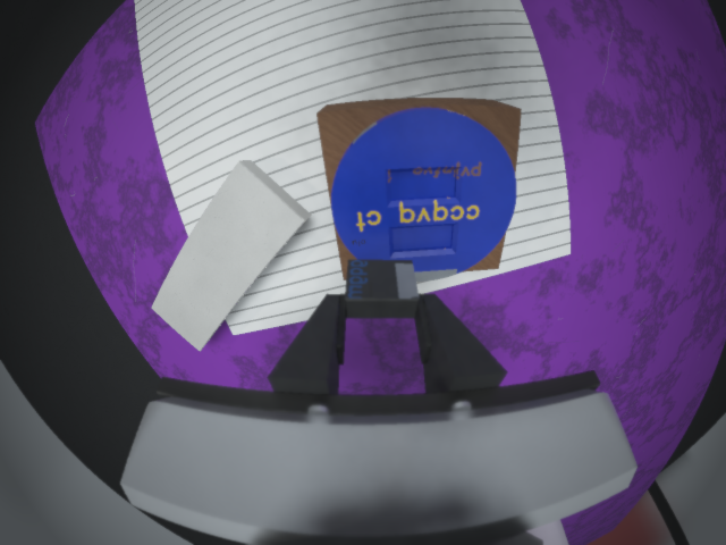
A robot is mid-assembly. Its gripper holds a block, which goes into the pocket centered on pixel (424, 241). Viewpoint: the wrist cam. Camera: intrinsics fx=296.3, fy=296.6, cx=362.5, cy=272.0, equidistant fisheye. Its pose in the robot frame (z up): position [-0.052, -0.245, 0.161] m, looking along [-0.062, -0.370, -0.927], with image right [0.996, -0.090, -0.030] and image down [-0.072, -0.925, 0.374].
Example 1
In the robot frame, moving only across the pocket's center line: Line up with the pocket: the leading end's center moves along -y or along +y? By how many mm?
-y, 0.2 mm

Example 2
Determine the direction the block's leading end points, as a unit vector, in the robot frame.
[0.01, 0.29, -0.96]

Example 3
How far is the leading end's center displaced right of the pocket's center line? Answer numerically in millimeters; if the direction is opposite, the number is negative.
-21.3

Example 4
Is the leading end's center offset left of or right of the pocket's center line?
left

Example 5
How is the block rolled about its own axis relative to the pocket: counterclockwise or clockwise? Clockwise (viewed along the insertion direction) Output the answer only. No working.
clockwise

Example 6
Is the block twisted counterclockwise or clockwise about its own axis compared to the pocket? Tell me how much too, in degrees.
clockwise, 5.4°

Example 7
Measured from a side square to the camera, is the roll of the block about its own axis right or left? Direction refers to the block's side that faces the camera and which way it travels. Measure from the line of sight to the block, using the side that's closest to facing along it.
right

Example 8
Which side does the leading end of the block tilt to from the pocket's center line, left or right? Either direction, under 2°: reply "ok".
ok

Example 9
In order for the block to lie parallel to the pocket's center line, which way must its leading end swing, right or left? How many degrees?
left, 0.8°

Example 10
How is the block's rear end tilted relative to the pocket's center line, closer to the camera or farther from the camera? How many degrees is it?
farther, 0.7°

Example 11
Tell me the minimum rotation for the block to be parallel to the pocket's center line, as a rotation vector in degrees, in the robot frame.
[-1, 1, 0]

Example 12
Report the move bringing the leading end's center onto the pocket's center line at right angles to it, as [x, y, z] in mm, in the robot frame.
[21.5, -0.2, -0.1]

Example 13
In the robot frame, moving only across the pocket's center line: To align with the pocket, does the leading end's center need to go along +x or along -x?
+x

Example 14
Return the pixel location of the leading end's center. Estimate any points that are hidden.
[379, 268]

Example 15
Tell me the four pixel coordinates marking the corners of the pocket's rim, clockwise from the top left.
[393, 230], [454, 227], [452, 250], [394, 254]

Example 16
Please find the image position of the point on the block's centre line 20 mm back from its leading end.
[381, 303]

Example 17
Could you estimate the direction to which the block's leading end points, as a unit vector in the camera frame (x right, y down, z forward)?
[0.01, -0.63, 0.78]

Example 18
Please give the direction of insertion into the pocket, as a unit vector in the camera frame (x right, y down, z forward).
[0.00, -0.62, 0.79]

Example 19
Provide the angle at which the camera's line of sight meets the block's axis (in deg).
38.4°

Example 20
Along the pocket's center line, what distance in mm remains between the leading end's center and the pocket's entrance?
19.0 mm

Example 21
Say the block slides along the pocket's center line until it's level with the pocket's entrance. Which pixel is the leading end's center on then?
[378, 243]

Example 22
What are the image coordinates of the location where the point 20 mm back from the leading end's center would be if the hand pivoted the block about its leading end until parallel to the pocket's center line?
[381, 302]
